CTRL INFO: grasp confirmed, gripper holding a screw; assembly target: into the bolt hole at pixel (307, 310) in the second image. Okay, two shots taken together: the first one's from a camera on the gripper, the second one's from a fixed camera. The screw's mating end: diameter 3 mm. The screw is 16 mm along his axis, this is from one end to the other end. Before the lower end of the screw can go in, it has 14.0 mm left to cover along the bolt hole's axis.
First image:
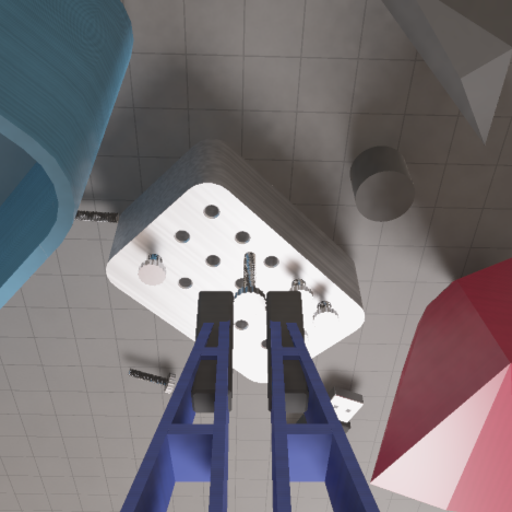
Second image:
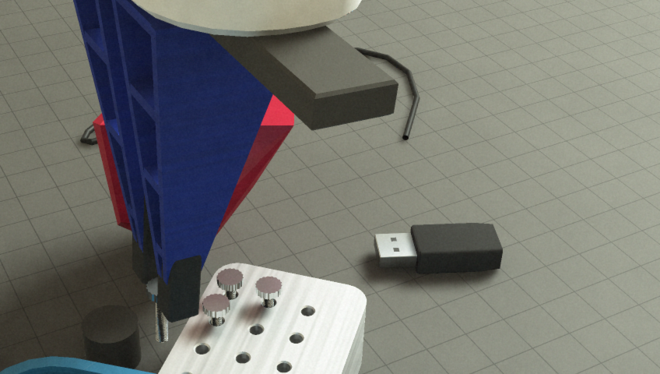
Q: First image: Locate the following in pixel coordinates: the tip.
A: (249, 255)

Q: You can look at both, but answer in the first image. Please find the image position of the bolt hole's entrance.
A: (267, 344)

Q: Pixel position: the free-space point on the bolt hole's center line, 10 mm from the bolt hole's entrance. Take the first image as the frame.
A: (268, 369)

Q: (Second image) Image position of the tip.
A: (161, 338)

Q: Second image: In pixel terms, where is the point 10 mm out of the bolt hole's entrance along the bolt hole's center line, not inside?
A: (308, 282)

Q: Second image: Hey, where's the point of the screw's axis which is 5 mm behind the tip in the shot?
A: (161, 322)

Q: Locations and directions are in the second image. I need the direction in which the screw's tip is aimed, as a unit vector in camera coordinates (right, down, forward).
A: [-0.09, 0.83, 0.55]

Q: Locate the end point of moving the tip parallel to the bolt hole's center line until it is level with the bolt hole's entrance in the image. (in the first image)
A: (250, 221)

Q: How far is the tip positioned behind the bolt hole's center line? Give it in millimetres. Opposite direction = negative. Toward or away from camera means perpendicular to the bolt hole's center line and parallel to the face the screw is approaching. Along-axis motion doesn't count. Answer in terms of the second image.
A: -24

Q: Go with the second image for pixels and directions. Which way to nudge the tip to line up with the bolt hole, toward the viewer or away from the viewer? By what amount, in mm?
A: Away, 24 mm

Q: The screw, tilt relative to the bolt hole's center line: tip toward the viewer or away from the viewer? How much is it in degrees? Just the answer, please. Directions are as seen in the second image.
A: Toward, 1°

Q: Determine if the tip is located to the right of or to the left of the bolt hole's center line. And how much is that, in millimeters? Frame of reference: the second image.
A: Left, 37 mm

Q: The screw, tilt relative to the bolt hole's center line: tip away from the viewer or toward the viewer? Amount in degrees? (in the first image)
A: Toward, 3°

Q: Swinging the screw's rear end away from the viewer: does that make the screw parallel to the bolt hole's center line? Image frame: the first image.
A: No

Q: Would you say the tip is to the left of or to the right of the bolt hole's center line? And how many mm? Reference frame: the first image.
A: Left, 4 mm

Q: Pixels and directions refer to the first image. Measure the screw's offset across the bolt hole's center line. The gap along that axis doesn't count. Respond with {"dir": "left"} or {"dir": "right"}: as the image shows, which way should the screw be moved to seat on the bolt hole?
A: {"dir": "right"}
